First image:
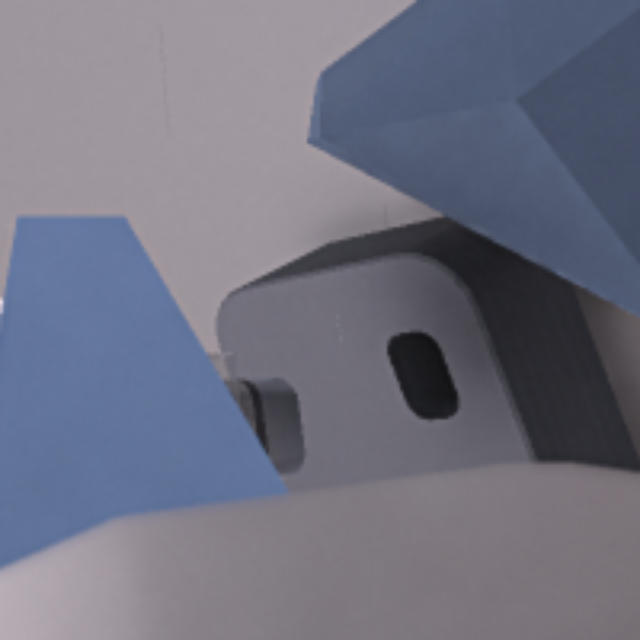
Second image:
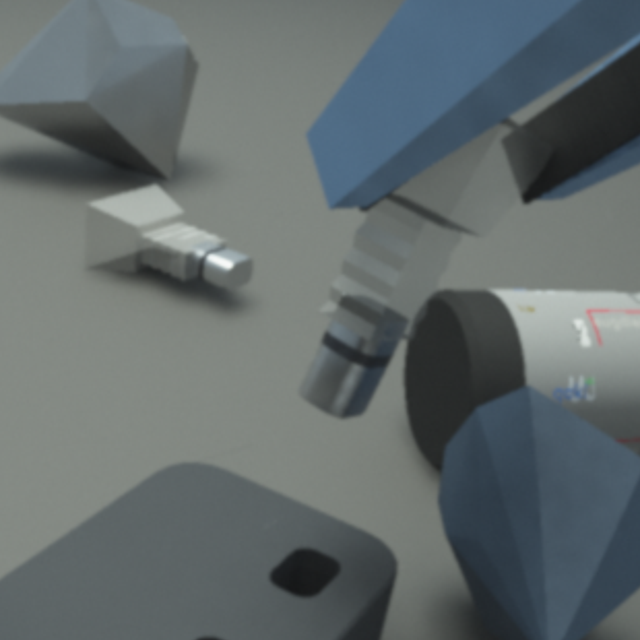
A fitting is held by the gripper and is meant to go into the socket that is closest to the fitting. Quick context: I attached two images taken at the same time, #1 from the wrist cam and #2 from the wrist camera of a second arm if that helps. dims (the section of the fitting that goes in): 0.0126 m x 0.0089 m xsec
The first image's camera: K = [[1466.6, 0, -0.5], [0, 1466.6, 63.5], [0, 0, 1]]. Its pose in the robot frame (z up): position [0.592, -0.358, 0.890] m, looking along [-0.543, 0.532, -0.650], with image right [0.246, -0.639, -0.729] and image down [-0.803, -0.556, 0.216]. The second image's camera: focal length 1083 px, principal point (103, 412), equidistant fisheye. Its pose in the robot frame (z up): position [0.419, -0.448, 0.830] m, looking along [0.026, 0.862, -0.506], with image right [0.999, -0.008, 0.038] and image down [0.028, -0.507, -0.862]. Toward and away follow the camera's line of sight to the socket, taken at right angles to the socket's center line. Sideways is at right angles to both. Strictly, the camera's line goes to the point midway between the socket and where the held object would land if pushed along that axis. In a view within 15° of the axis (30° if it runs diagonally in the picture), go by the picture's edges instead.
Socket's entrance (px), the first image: (422, 375)
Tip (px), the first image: (274, 427)
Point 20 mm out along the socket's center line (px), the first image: (341, 429)
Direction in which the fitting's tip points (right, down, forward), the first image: [0.69, 0.14, 0.71]
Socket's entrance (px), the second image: (305, 572)
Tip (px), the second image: (330, 403)
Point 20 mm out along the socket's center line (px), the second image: (323, 471)
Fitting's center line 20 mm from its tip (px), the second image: (386, 287)
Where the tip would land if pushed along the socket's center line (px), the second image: (304, 554)
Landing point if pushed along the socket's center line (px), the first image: (398, 350)

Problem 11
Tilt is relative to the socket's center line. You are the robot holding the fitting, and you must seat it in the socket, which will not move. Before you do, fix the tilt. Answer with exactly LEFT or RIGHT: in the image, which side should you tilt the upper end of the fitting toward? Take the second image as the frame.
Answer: LEFT

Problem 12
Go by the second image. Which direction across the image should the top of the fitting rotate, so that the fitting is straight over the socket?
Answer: Left

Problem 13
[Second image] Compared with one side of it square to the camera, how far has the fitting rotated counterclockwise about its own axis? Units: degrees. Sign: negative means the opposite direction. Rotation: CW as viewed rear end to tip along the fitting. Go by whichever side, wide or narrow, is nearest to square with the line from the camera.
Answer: -20

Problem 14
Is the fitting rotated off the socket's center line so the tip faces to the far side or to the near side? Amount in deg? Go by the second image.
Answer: 13 degrees to the near side

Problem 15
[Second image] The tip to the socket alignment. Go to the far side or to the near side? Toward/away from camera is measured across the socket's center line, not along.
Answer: Near side

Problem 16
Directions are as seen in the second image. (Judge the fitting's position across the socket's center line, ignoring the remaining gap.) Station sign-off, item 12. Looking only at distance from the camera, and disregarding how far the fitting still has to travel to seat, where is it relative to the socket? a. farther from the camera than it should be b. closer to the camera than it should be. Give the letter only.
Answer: a

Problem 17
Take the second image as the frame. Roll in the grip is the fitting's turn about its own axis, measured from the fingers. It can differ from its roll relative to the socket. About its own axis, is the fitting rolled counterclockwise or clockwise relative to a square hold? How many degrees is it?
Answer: 25 degrees counterclockwise

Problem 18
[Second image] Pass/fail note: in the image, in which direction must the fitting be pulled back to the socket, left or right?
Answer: Right

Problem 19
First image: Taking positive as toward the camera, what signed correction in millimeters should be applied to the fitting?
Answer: +1 mm

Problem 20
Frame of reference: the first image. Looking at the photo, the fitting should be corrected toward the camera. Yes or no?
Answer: Yes
